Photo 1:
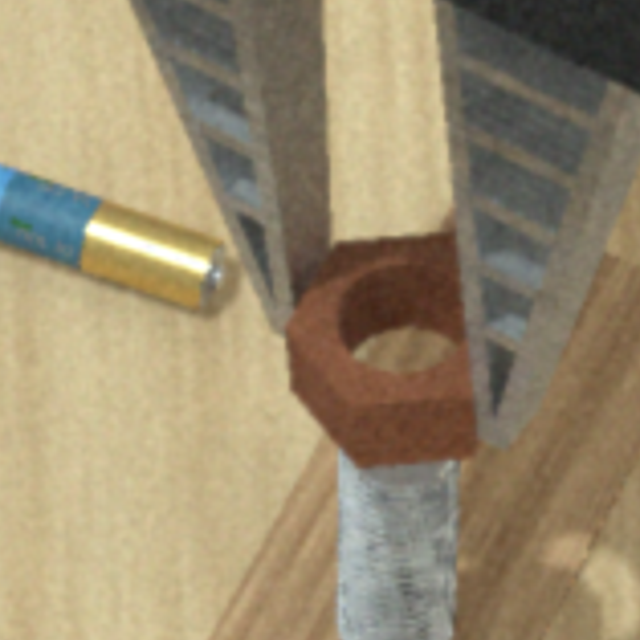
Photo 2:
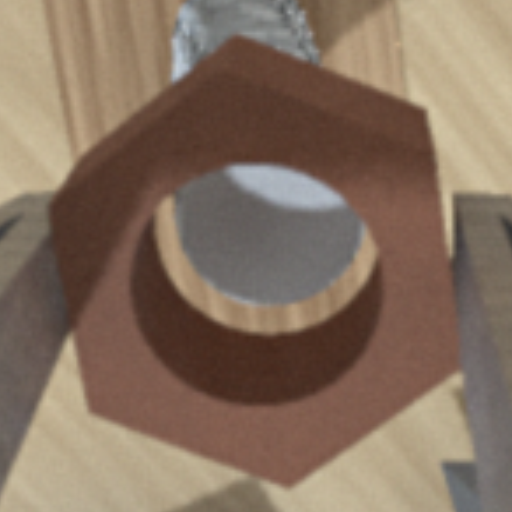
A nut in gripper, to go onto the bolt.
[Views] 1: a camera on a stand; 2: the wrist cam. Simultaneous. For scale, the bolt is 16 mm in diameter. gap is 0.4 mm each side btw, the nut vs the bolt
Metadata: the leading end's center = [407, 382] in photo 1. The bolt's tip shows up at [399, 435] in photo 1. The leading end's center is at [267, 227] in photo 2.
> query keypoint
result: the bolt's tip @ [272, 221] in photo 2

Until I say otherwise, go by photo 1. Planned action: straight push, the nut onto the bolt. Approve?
Not yet. Swing the nut's tail end 3° to the right and 8° nearer to the camera, pivoting on its leading end. Shift the nut 0.8 mm to the left and 3.1 mm nearer to the camera. Then slide it straight on.
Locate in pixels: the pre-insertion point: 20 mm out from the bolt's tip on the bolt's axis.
[401, 361]
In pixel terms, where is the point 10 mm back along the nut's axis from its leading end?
[404, 335]
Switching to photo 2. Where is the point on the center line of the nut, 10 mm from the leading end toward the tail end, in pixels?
[259, 271]
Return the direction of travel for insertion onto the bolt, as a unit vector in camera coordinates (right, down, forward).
[-0.10, -0.31, 0.94]
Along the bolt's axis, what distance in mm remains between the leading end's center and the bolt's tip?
8.7 mm
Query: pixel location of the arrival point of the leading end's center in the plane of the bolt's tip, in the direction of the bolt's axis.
[260, 186]
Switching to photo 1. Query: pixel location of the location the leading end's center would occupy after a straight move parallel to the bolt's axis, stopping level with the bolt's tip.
[407, 414]
